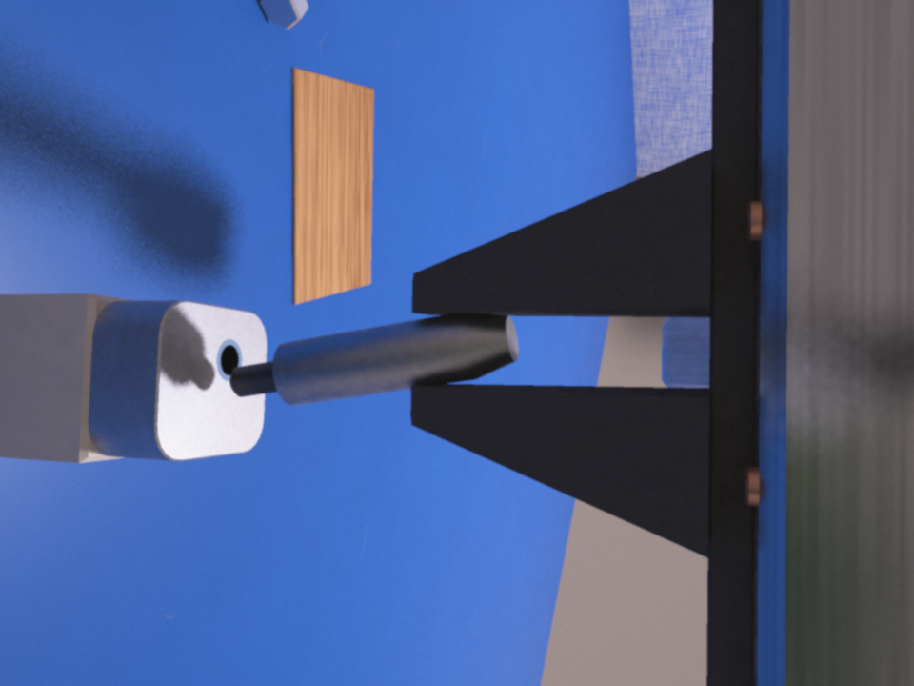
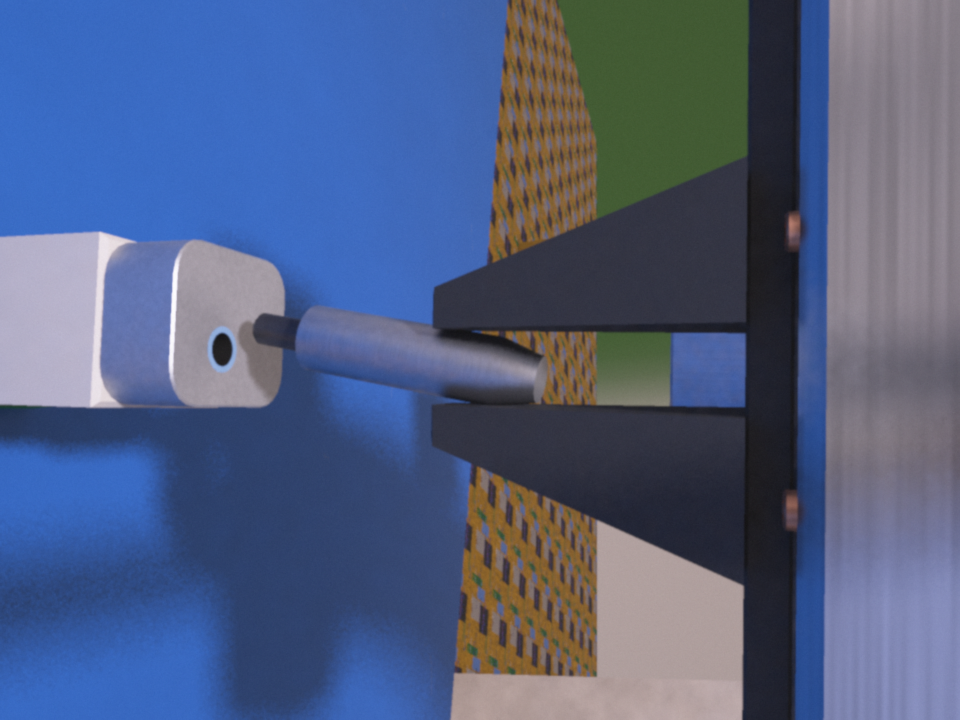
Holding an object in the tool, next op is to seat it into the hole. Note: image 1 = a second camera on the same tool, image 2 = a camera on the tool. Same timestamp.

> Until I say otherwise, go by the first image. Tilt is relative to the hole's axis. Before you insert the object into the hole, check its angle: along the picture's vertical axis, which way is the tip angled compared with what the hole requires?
Down
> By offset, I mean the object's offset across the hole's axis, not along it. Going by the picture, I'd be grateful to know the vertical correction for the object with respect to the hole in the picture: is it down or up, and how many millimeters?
Up, 4 mm
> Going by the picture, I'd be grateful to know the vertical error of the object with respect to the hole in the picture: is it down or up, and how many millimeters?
Down, 4 mm
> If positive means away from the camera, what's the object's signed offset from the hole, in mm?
-4 mm
